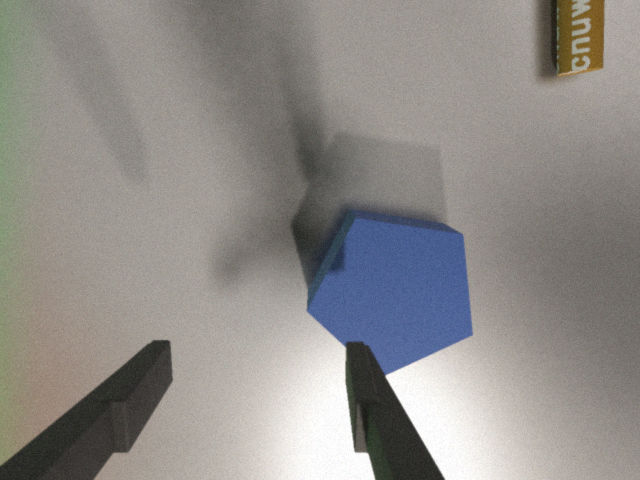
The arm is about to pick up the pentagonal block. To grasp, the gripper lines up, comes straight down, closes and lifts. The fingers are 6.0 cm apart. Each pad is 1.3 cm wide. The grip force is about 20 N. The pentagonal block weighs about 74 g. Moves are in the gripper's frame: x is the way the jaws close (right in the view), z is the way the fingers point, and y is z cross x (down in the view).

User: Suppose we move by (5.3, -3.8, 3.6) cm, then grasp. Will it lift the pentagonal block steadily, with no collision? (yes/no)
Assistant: yes

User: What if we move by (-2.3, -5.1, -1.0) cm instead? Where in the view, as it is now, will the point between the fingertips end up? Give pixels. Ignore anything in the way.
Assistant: (176, 220)

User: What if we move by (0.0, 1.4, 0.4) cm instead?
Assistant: (260, 392)
